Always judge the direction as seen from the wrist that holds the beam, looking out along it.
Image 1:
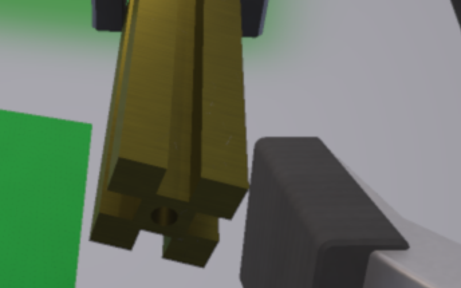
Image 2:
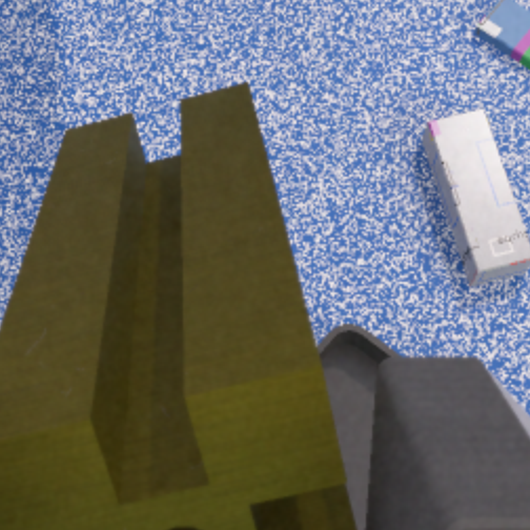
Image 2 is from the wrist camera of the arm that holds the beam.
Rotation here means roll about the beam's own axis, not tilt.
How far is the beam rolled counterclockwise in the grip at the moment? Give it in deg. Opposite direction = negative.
14.0

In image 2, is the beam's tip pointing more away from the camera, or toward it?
away

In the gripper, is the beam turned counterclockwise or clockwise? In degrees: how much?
counterclockwise, 14.0 degrees

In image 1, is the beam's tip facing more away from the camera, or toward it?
toward
